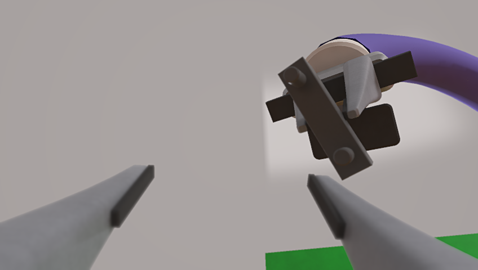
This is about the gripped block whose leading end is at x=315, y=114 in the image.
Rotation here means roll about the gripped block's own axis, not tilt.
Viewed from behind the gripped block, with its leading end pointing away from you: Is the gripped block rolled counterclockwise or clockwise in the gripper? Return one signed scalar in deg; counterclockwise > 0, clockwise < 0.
-15
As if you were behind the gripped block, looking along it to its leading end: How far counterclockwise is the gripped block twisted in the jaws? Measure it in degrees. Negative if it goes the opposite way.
-15
